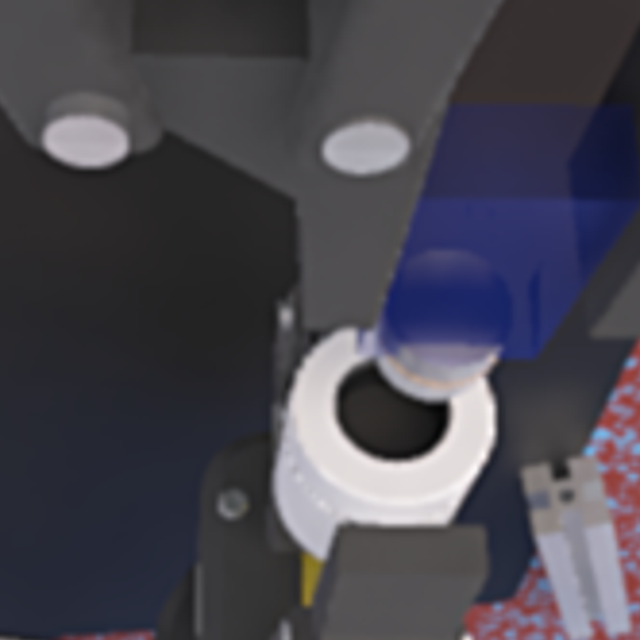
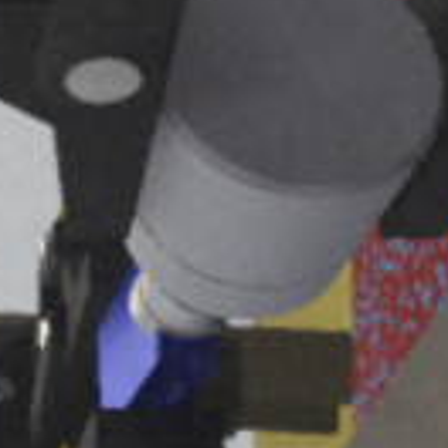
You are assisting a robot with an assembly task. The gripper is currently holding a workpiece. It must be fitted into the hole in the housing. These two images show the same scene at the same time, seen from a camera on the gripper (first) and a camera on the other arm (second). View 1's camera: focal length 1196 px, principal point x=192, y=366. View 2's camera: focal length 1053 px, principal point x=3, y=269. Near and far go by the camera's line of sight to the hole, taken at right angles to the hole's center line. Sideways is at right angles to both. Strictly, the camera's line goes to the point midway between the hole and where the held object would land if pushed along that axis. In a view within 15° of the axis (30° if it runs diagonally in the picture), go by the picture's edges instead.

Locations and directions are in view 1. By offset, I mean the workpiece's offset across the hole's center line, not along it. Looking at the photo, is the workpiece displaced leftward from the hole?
No

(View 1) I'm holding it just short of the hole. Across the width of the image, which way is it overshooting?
To the right.

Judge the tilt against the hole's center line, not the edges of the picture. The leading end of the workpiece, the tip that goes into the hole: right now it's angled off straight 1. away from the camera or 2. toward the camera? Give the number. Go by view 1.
1

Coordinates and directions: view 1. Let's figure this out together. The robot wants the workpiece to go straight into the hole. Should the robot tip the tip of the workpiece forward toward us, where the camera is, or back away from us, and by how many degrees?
Forward toward us, 7 degrees.
